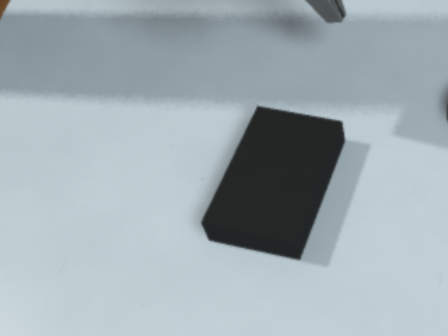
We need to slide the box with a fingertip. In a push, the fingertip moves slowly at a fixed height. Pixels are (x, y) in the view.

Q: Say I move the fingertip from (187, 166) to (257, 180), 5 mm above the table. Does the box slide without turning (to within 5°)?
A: Yes.
